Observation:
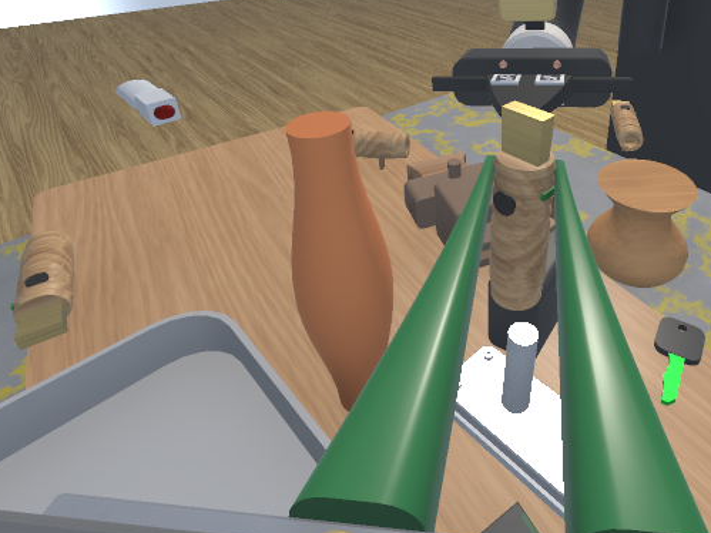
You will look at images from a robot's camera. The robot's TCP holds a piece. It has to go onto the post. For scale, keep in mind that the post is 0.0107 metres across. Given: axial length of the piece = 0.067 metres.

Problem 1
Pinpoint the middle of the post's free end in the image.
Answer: (523, 333)
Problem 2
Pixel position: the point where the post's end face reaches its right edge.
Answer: (538, 335)
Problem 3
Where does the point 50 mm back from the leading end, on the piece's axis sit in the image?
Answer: (524, 162)
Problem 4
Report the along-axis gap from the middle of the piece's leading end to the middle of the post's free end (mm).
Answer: 19 mm
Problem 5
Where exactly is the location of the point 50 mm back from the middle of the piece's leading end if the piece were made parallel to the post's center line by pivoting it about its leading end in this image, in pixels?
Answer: (529, 158)
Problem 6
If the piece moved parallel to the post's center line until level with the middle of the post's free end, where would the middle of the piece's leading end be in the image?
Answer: (511, 334)
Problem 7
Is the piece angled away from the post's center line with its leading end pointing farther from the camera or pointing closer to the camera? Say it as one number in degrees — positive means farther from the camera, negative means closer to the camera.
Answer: 4
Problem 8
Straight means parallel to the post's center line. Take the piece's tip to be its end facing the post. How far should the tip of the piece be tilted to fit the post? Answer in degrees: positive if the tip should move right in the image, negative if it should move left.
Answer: -2°
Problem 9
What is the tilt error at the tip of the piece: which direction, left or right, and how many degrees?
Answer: Right, 2°
